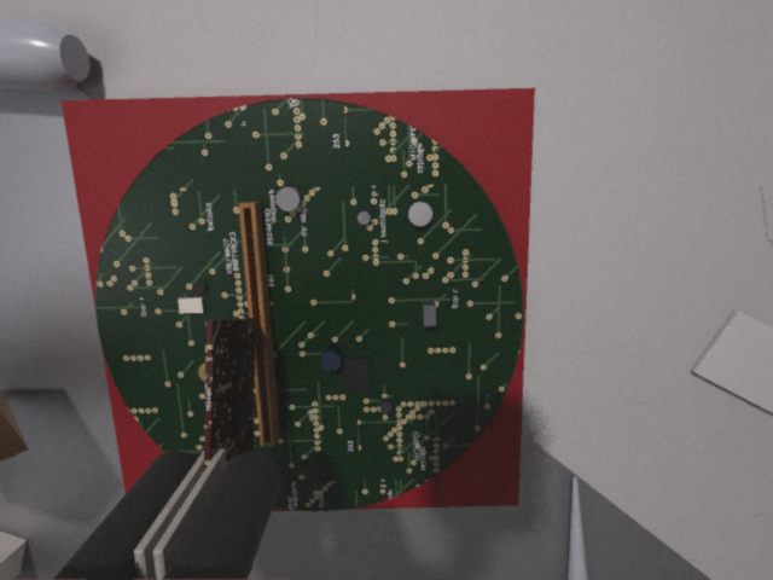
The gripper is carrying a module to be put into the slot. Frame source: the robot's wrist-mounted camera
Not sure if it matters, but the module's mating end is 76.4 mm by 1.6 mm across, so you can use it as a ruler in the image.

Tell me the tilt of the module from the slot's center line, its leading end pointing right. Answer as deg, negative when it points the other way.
0
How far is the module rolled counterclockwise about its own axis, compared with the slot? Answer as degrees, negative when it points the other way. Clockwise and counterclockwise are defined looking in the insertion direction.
-1
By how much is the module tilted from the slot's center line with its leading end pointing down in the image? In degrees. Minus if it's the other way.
15
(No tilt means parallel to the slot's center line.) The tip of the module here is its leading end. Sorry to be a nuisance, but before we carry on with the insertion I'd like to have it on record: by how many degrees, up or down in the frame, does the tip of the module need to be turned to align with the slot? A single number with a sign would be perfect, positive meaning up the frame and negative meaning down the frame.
+15°
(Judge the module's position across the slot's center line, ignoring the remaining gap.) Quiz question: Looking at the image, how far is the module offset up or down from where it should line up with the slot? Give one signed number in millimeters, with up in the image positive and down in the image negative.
-32 mm
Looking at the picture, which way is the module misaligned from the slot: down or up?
Down
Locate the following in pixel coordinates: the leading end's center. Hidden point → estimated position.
[251, 441]
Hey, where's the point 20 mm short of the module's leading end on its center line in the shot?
[229, 463]
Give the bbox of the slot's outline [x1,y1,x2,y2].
[243, 211, 270, 440]
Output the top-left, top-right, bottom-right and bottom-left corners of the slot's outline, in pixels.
[243, 211], [250, 211], [270, 440], [263, 440]
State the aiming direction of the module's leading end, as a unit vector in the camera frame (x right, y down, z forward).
[0.00, 0.04, 1.00]
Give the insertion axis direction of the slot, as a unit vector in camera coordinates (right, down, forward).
[0.00, -0.21, 0.98]
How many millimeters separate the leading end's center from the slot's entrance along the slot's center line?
10 mm
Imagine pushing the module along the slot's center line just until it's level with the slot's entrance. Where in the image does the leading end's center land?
[259, 426]
